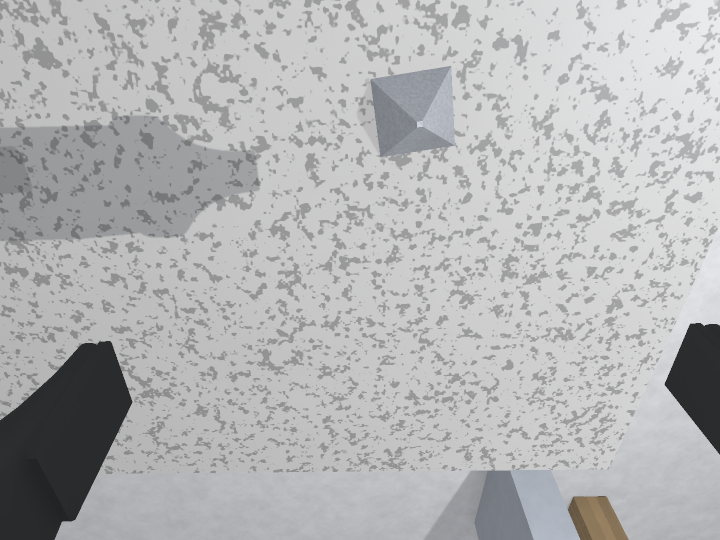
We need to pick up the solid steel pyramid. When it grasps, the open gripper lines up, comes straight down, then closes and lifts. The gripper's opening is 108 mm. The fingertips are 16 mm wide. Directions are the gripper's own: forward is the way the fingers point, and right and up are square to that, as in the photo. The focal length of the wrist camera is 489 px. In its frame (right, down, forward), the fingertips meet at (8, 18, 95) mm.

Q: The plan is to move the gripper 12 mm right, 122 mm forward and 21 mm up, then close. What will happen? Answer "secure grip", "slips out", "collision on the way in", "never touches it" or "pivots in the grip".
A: slips out

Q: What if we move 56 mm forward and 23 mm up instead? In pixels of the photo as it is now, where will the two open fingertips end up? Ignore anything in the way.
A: (180, 160) and (582, 151)

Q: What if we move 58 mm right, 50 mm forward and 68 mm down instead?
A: (392, 411) and (692, 401)
